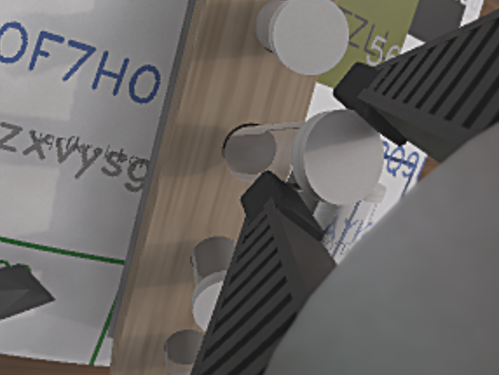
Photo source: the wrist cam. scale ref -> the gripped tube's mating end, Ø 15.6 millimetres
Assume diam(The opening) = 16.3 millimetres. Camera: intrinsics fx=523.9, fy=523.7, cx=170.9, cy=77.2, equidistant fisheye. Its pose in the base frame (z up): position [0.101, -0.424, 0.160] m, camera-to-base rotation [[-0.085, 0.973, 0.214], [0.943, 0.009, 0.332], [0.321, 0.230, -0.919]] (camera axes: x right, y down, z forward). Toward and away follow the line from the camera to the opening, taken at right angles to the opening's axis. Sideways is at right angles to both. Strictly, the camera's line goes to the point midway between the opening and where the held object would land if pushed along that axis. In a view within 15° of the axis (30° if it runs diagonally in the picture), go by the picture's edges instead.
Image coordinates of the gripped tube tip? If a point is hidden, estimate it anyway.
[248, 154]

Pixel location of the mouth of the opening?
[249, 149]

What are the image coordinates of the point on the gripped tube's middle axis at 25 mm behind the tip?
[288, 155]

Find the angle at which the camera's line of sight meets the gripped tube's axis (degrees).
21.9

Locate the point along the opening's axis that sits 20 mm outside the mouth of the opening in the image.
[262, 173]

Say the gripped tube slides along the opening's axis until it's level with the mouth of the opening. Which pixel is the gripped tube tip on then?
[244, 147]

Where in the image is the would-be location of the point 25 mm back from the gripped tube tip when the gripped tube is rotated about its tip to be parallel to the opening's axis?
[266, 186]

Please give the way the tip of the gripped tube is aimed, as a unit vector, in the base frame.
[0.35, 0.10, -0.93]

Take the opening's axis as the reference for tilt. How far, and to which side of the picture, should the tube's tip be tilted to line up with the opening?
18.7° to the right

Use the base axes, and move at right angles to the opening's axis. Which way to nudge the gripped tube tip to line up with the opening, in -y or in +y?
+y

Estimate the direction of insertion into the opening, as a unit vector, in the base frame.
[0.05, 0.30, -0.95]

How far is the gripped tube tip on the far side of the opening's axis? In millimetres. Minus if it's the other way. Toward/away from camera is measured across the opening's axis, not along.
-1.5

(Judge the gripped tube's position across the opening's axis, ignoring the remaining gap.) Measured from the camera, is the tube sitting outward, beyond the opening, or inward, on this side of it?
Inward

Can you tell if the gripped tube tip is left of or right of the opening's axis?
left

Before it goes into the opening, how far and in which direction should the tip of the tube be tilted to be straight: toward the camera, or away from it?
8.8° toward the camera

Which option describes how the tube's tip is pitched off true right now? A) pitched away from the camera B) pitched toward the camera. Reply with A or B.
A

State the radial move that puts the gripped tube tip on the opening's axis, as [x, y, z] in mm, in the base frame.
[0.7, 1.4, 0.5]

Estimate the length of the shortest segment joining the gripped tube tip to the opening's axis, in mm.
1.7
